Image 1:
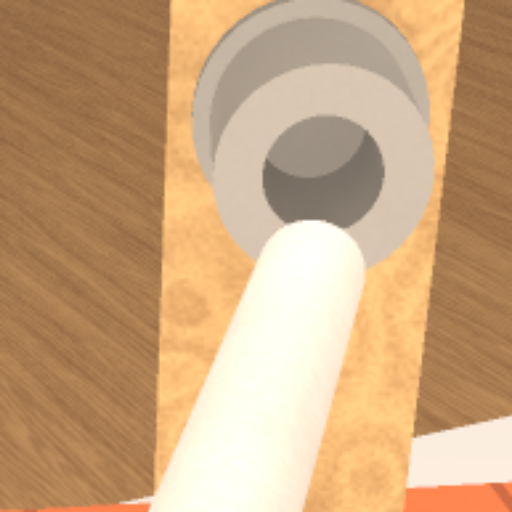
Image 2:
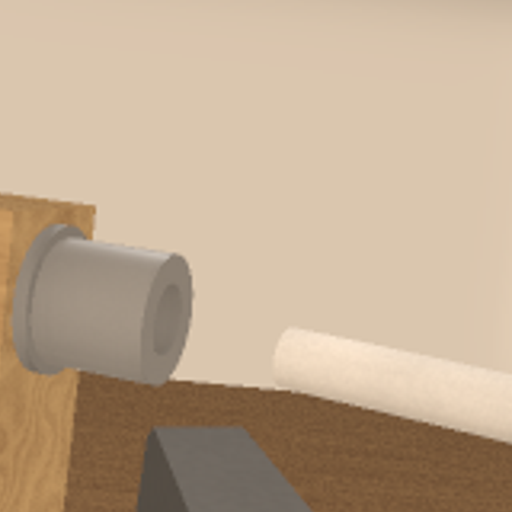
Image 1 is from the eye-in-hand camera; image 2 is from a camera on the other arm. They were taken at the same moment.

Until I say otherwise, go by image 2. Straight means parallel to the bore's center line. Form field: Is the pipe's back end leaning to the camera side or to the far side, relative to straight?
The back end leans 10° to the camera side.

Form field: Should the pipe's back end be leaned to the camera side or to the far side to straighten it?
The back end should be leaned 10° to the far side.

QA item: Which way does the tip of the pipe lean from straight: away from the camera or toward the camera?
The tip leans 10° away from the camera.

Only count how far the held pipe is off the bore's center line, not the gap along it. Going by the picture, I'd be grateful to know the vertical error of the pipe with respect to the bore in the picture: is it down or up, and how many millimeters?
Down, 2.5 mm

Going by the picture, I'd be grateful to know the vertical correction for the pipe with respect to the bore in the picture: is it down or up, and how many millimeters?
Up, 2.5 mm

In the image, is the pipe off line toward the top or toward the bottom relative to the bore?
Toward the bottom

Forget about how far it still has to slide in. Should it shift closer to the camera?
No

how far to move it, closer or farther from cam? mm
farther, 2.1 mm
